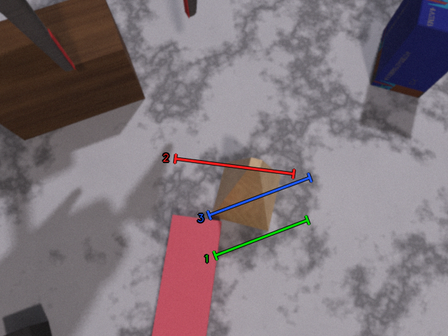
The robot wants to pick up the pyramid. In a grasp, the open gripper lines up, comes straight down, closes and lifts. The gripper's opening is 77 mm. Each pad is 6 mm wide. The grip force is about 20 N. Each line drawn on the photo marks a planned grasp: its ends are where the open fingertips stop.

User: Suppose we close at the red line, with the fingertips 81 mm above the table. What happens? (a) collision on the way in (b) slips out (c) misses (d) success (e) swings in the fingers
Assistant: d
